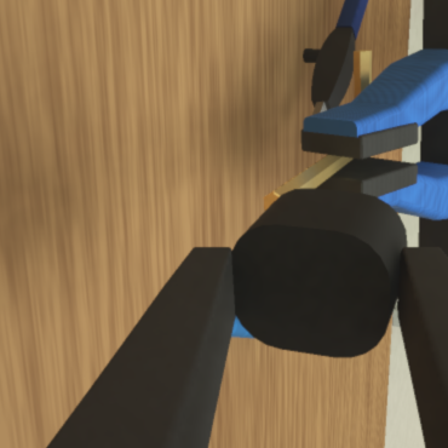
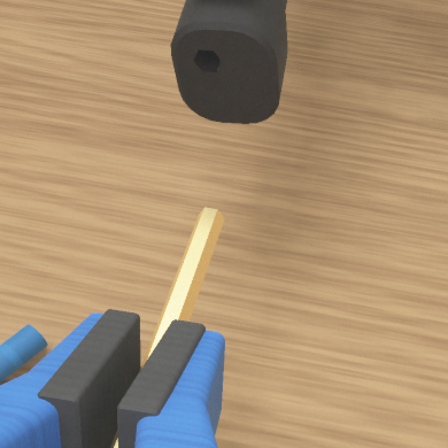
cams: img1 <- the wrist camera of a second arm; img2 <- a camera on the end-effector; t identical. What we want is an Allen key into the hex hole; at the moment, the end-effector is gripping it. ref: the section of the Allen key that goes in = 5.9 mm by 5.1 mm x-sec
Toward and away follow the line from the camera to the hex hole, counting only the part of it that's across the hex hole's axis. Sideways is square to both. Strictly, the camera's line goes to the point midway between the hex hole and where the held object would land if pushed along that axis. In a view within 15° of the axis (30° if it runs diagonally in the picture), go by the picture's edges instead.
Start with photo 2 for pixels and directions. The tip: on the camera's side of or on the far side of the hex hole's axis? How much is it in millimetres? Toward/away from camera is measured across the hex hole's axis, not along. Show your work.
Photo 2: tip at [212, 215], hex hole at [207, 61]
Photo 1: tip at [273, 204], hex hole at [358, 266]
Let g be the gap along the axis, d the offset away from photo 2's camera, and s the offset to the right in photo 2
s ≈ 8.9 mm
In photo 2 it looks 31.5 mm out along the axis: 0.62 g + 0.78 d - 0.03 s = 31.5
In photo 1 it looks 3.8 mm out along the axis: 0.48 g - 0.57 d + 0.67 s = 3.8
Solving: g = 22.6 mm, d = 22.8 mm
Answer: Far side, 22.8 mm
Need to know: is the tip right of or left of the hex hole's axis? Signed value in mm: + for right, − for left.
8.9
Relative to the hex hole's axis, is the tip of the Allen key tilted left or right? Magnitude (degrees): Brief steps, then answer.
Tip at [212, 215]
20 mm back along its center line: [187, 282]
If it were straight, that would be at [196, 285]
The difference has a component of 9.0 px left
At about 4.91 px/mm, that's 9.0 / 4.91 = 1.8 mm
Its tail end leans asin(1.8 / 20) = 5° that way, so its tip points right
Answer: Right, 5 degrees
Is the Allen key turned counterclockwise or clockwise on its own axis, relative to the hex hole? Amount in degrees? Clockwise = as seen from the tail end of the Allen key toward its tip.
Clockwise, 3 degrees
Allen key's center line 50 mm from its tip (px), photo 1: [337, 159]
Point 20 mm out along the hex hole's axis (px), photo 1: [378, 226]
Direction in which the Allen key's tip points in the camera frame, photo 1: [-0.31, 0.34, -0.89]
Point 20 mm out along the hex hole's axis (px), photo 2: [190, 122]
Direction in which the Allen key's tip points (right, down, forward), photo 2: [0.12, -0.78, 0.62]
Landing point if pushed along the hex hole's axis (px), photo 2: [227, 146]
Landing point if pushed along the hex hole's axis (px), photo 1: [236, 245]
